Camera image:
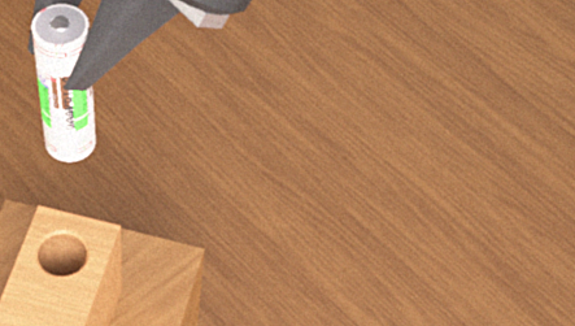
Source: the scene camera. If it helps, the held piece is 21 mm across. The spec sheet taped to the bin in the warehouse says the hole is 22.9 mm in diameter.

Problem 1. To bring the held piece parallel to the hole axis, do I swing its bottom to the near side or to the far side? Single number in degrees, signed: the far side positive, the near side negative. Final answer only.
0

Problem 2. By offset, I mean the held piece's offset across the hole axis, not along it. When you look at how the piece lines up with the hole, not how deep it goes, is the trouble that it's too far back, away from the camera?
Yes

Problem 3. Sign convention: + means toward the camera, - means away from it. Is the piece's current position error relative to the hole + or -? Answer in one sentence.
The error is -.
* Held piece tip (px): [70, 141]
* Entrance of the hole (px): [62, 253]
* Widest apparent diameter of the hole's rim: 50 px
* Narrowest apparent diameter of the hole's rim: 42 px
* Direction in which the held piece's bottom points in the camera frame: [0.02, 0.49, 0.87]
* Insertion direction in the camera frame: [0.01, 0.49, 0.87]
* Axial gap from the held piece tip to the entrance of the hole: 67 mm
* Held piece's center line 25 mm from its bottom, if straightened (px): [67, 103]
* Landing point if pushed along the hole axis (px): [76, 229]
